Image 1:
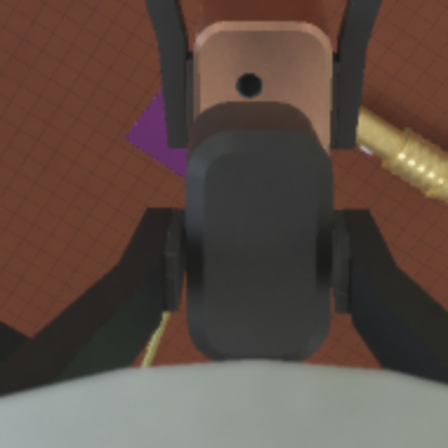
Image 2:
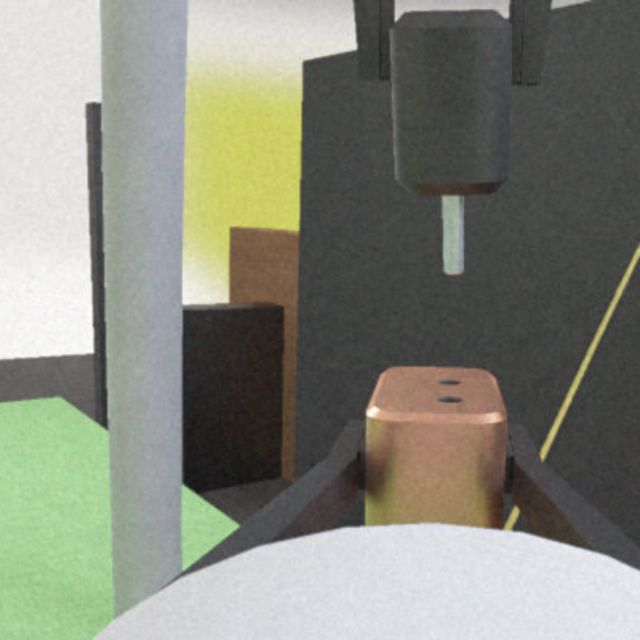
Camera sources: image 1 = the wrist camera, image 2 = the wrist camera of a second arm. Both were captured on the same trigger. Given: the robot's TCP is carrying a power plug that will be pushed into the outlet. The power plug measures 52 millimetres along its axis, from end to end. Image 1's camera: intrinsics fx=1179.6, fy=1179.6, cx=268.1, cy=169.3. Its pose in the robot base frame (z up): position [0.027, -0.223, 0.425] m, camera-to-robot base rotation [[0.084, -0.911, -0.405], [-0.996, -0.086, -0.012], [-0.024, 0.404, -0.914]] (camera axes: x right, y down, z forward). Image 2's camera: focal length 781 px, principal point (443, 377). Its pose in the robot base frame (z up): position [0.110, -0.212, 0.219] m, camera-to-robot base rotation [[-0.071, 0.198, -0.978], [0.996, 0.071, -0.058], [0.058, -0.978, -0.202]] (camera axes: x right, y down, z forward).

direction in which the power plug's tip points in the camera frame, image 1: [-0.05, -0.22, 0.98]
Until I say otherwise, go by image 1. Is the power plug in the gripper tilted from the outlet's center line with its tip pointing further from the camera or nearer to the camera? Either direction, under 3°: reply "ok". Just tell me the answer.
further
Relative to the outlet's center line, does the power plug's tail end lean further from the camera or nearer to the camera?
nearer
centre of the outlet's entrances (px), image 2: (449, 390)
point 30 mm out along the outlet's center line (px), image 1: (247, 180)
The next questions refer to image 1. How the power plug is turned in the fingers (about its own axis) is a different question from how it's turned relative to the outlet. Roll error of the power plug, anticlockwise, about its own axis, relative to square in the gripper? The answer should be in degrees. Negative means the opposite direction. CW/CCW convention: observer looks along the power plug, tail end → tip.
0
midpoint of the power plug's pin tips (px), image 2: (453, 261)
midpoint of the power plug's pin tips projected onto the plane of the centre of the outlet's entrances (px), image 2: (449, 390)
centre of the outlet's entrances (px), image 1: (249, 125)
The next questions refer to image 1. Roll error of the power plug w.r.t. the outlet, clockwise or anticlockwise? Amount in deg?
0°
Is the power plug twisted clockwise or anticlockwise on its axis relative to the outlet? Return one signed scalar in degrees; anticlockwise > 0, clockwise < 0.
0
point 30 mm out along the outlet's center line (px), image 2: (453, 263)
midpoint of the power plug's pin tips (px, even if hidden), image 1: (248, 181)
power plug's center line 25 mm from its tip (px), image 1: (253, 212)
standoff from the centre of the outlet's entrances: 30 mm
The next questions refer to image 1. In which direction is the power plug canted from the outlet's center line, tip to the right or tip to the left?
left
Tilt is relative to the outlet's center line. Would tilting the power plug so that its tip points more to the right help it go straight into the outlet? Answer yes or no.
yes
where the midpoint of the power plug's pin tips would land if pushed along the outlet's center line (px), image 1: (249, 125)
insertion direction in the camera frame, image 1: [0.00, -0.41, 0.91]
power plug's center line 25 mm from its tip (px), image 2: (451, 149)
